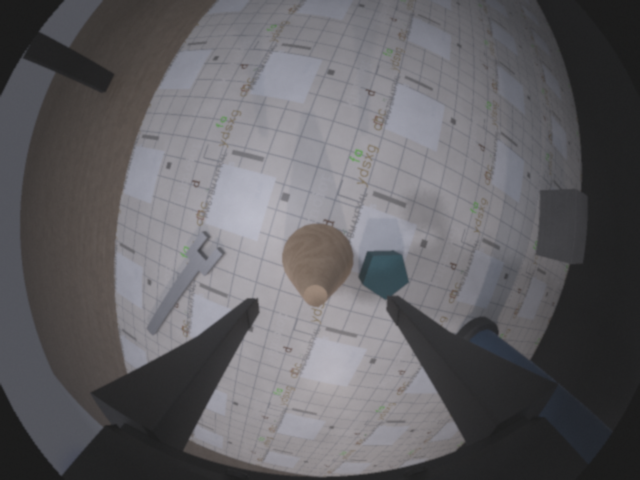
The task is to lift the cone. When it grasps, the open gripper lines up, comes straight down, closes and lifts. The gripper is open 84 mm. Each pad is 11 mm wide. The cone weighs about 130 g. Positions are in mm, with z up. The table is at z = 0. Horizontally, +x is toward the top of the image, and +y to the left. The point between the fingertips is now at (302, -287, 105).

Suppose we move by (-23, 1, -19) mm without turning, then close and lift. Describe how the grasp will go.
The fingers miss it, and close on air.

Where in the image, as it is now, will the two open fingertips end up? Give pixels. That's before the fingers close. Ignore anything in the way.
(266, 321) and (375, 319)

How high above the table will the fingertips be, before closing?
86 mm

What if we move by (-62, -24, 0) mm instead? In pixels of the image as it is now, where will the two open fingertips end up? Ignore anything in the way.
(298, 376) and (405, 369)

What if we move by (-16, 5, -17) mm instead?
(260, 314) and (371, 313)

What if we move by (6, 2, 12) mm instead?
(249, 304) and (389, 302)

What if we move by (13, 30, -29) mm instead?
(232, 272) and (338, 272)

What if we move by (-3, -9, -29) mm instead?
(279, 294) and (386, 291)

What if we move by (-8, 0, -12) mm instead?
(264, 308) and (380, 306)

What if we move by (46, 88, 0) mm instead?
(150, 236) and (248, 232)
